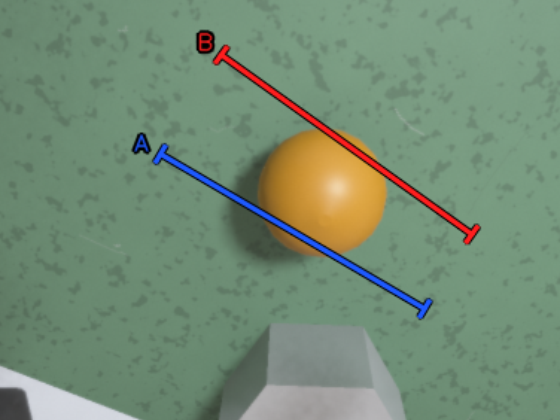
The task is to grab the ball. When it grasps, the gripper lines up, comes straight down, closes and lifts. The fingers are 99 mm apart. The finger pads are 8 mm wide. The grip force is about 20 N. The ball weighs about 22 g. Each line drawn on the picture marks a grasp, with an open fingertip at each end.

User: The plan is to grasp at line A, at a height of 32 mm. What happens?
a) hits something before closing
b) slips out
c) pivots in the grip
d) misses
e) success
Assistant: b
